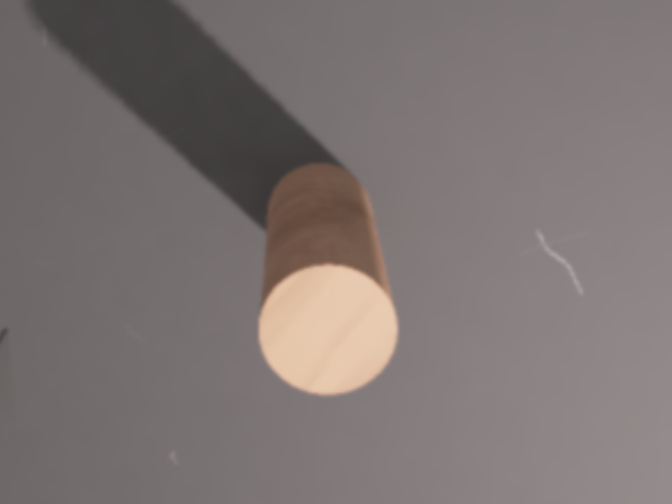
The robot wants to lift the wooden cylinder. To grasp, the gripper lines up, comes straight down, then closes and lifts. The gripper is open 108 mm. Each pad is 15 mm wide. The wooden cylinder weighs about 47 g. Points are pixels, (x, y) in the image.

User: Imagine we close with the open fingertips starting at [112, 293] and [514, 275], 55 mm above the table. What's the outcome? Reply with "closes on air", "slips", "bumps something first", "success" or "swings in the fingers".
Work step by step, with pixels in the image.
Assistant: Way in: clear.
The fingers overlap it by 41 mm from their tips.
Width at the pads: 32 mm
Once gripped, the pads press on it head-on.
Weight: about 47 g
Center of mass: [323, 263], 4 mm horizontally from the middle of where it's gripped
The pads can hold that.
Answer: success
